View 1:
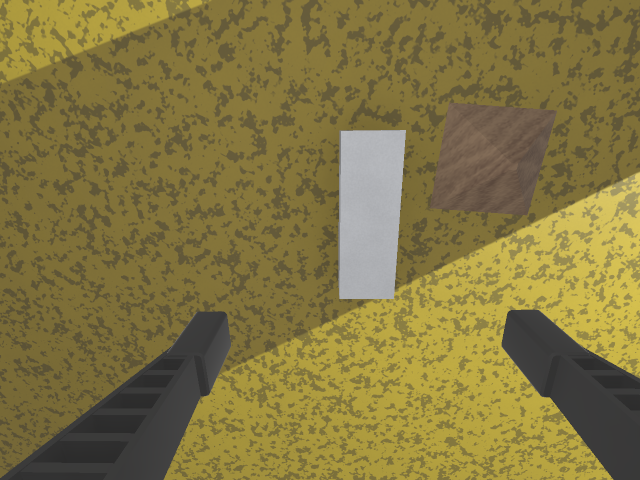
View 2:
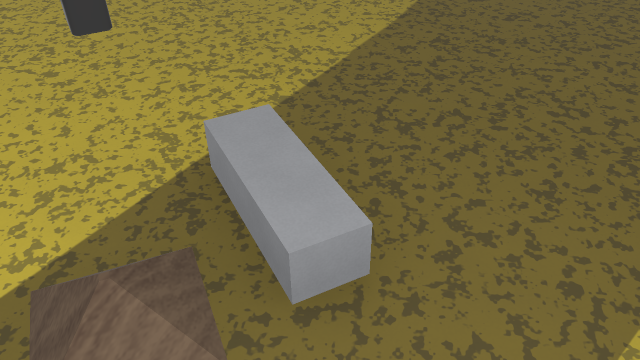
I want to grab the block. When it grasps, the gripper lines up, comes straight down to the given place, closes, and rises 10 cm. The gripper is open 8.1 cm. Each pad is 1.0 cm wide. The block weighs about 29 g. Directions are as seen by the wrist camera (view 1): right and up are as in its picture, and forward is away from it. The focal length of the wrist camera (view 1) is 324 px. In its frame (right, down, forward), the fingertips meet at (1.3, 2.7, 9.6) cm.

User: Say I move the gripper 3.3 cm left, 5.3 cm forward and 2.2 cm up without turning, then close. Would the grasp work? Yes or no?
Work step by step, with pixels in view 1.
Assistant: Open fingertips: (191, 251) and (365, 249)
Their height above the table: 0.7 cm
Way in: a finger hits the block at (372, 246).
Answer: No

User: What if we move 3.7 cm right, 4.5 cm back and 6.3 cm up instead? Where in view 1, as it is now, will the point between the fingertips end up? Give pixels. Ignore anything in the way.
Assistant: (639, 6)

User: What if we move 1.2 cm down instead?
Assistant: (364, 370)

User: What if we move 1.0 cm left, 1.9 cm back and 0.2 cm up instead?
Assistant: (332, 344)

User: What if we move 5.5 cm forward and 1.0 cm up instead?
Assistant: (348, 274)

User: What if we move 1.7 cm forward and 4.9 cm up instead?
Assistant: (358, 173)

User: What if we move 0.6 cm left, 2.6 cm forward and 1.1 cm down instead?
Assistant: (339, 339)

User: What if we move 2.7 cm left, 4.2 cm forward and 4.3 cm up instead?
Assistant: (286, 200)

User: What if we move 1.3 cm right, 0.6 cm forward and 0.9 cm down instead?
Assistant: (401, 352)
